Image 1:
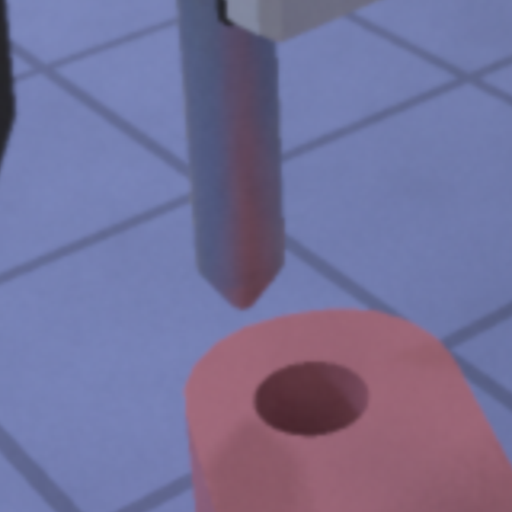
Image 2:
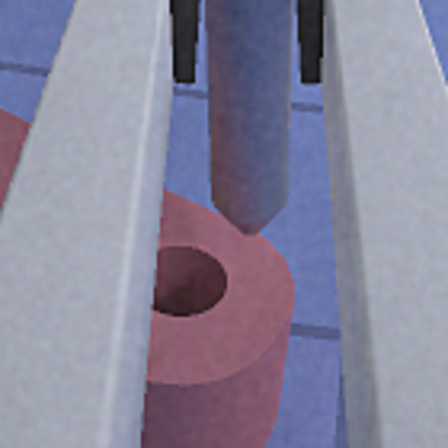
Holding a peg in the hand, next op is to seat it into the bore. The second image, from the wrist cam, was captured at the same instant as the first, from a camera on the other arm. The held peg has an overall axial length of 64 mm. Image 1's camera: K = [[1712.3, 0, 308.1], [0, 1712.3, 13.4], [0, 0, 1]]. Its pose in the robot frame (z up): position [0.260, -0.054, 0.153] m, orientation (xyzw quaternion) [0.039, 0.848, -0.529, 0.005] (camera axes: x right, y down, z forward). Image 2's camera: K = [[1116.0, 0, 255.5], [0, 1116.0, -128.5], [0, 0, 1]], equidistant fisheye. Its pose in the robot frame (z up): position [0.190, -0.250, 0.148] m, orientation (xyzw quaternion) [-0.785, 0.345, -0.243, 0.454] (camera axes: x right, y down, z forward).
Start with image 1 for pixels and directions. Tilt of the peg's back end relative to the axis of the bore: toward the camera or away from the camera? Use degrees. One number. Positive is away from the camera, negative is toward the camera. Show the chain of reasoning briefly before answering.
Tip at (242, 301)
30 mm back along its center line: (228, 45)
If it were straight, that would be at (221, 34)
The difference has a component of 10.6 px toward the camera
At about 4.91 px/mm, that's 10.6 / 4.91 = 2.2 mm
Its back end leans asin(2.2 / 30) = 4° that way, so its tip points away from the camera
Answer: -4
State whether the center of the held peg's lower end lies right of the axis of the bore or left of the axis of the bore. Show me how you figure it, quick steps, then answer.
Tip at (242, 301), bore at (311, 397)
Gap along the axis ≈ 8.5 mm
Pushed straight in, it lands at (248, 370)
Its miss has a component of 60.9 px left
Scale that way ≈ 9.91 px/mm
Offset = 60.9 / 9.91 = 6.1 mm
Answer: Left
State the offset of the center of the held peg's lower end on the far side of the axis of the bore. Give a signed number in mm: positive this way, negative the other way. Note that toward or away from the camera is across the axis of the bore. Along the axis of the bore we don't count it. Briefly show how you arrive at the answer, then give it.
Image 1: tip at (242, 301), bore at (311, 397)
Image 2: tip at (249, 228), bore at (179, 280)
Let g be the gap along the axis, d the offset away from image 1's camera, and s the offset to the right in image 1
s ≈ -6.1 mm
In image 1 it looks 9.8 mm out along the axis: 0.78 g + 0.63 d + 0.01 s = 9.8
In image 2 it looks 6.5 mm out along the axis: 0.65 g - 0.5 d - 0.57 s = 6.5
Solving: g = 8.5 mm, d = 5.1 mm
Answer: 5.1
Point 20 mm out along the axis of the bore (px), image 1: (301, 228)
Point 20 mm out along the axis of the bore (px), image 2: (184, 161)
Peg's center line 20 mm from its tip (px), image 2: (249, 94)
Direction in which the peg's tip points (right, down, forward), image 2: [0.00, 0.90, 0.44]
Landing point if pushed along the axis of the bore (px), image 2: (245, 275)
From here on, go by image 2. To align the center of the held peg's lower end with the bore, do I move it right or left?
Left
